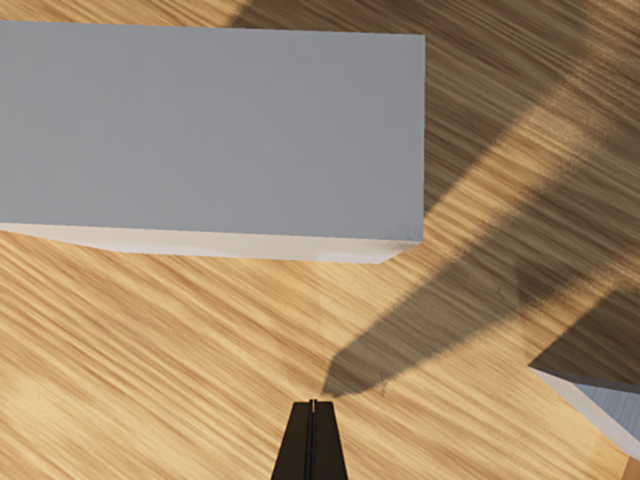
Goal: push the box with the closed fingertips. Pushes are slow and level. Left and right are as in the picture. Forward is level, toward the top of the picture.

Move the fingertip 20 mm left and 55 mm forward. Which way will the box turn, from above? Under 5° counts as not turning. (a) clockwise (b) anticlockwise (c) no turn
c
